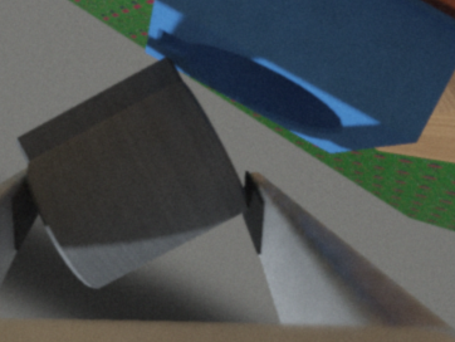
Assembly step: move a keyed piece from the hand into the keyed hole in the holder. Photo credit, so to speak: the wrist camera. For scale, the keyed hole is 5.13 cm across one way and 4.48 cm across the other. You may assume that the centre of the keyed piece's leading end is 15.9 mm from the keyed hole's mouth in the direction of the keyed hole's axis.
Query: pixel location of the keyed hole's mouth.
(258, 90)
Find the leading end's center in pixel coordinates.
(215, 143)
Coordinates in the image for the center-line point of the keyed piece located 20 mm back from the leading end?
(152, 177)
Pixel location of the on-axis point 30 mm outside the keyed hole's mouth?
(204, 192)
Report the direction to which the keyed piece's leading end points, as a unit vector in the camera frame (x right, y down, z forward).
[0.88, -0.47, -0.06]
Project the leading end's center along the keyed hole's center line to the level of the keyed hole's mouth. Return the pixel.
(242, 93)
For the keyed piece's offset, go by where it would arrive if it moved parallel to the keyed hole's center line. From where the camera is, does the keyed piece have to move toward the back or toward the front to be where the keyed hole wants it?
front
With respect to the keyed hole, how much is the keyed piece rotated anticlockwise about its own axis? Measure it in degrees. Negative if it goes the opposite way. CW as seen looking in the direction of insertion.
4
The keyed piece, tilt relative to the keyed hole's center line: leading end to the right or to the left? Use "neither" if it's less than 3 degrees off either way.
right
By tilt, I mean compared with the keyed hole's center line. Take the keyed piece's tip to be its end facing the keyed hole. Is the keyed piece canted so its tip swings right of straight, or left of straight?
Right
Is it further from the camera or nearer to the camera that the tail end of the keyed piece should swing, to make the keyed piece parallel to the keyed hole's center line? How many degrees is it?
1 degree nearer
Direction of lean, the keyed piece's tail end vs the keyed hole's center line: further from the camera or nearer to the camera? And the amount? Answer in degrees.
1 degree further
